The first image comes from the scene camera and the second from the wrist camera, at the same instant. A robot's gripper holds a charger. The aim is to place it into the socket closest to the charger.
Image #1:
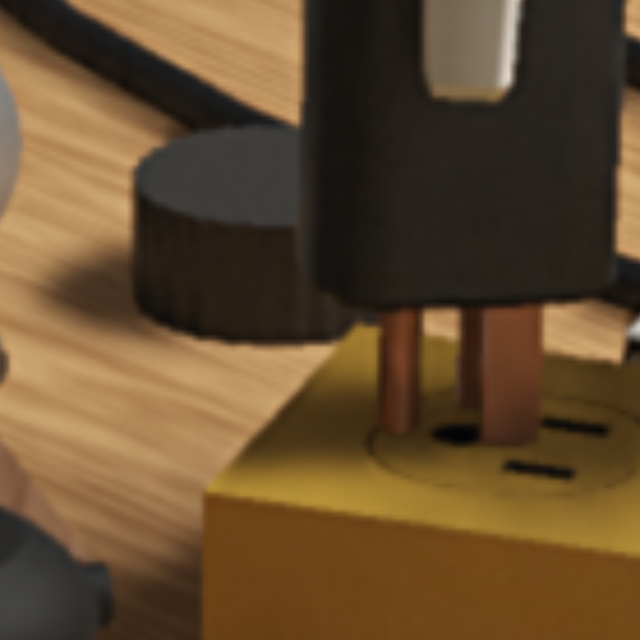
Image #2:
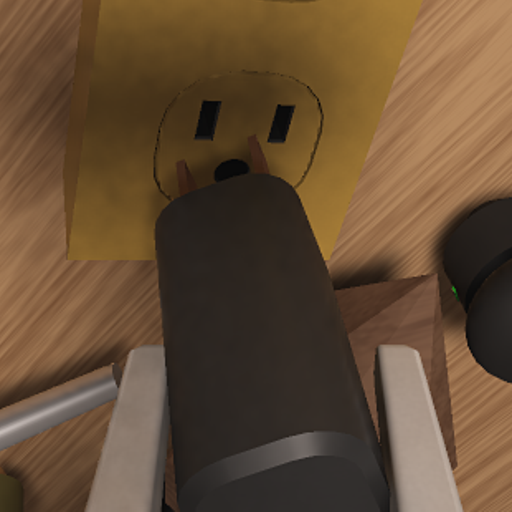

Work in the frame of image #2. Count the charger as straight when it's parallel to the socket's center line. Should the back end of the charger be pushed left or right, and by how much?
Right, 3°
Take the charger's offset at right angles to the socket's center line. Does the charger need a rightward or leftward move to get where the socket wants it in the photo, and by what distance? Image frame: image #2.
Rightward, 2.9 mm
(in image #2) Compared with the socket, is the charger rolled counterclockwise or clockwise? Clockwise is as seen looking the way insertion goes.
Counterclockwise
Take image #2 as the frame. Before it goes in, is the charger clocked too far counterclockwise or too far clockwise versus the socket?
counterclockwise
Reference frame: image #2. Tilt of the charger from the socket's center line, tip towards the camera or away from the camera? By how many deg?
1° away
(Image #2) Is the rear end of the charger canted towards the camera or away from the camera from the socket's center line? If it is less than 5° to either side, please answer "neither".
neither
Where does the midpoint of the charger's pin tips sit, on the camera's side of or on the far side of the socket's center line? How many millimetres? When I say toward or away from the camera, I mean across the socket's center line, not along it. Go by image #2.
6.4 mm to the far side
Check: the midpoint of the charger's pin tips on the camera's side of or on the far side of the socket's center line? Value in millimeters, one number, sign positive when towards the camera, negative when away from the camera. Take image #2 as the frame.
-6.4
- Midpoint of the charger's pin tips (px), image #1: x=450, y=426
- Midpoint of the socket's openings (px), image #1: x=511, y=441
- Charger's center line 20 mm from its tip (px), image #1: x=456, y=252
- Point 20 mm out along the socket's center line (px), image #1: x=515, y=270
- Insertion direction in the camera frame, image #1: [-0.02, 0.91, 0.42]
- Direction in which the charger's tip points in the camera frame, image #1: [-0.04, 0.93, 0.37]
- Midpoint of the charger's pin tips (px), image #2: x=230, y=181
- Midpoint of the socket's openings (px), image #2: x=238, y=146
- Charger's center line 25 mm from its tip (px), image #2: x=252, y=289
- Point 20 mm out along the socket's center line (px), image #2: x=263, y=228
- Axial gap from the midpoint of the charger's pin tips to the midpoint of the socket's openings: 0.7 mm
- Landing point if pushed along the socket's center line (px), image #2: x=230, y=178
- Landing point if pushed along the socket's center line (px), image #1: x=450, y=432
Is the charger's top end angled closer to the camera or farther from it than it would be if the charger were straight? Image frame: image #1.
It's angled farther from the camera.
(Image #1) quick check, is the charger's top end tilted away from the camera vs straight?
yes
